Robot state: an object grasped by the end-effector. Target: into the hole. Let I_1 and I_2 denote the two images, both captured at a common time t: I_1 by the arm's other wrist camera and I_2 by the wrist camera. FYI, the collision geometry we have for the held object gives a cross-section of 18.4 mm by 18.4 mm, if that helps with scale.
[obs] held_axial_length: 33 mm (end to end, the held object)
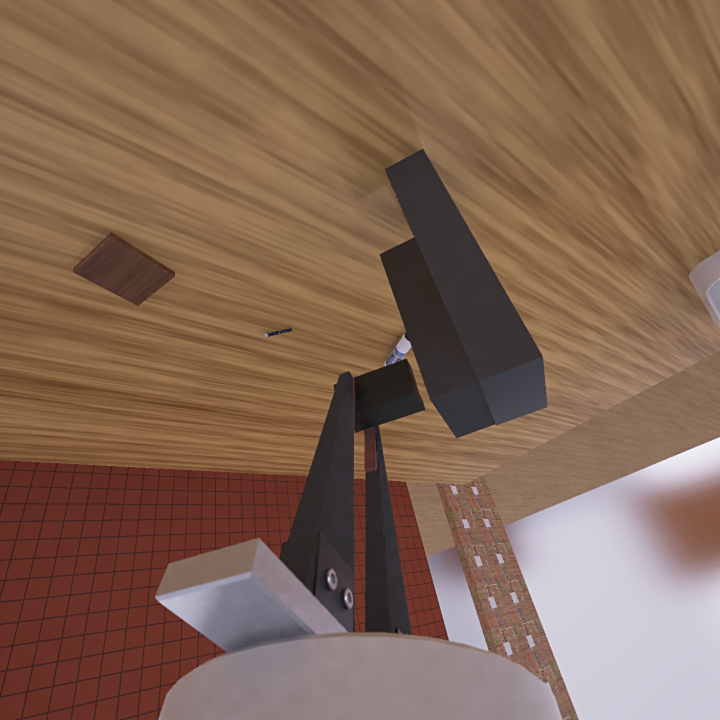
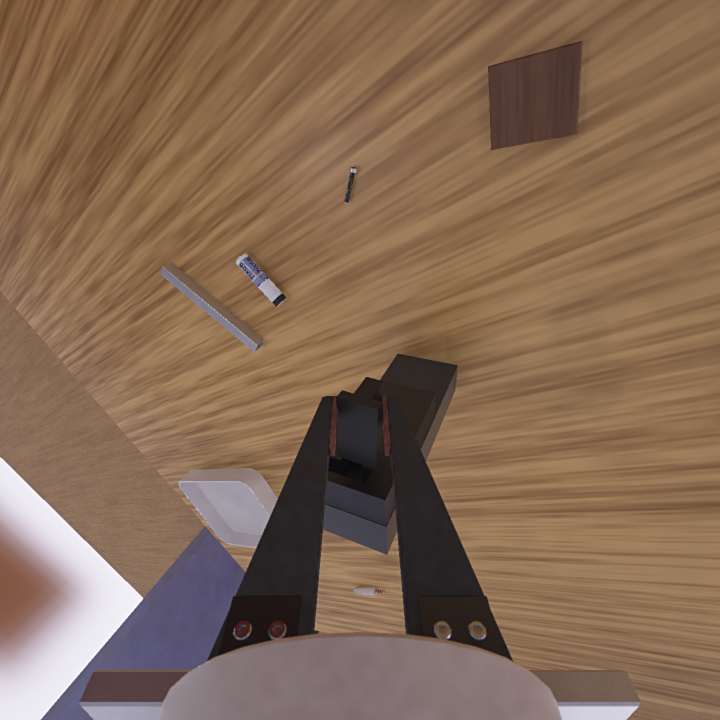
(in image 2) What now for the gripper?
Tilt the object's back end 3 degrees left, pivoting on its tip. Move the object 6.0 mm left. Then slide it straight in.
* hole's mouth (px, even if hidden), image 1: (432, 387)
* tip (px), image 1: (414, 381)
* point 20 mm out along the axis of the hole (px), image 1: (388, 405)
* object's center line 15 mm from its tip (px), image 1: (380, 393)
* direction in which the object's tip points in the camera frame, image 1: [0.92, -0.34, -0.22]
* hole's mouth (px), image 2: (353, 459)
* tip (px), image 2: (365, 449)
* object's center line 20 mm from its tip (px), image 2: (366, 415)
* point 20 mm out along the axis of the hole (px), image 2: (350, 427)
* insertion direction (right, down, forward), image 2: [0.05, 0.83, 0.55]
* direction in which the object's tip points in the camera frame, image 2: [0.00, 0.84, 0.54]
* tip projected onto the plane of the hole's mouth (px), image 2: (366, 457)
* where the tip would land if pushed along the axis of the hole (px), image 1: (427, 376)
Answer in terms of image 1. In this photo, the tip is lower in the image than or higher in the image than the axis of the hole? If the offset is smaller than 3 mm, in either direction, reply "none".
higher
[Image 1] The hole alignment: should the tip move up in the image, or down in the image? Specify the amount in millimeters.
5.1 mm down
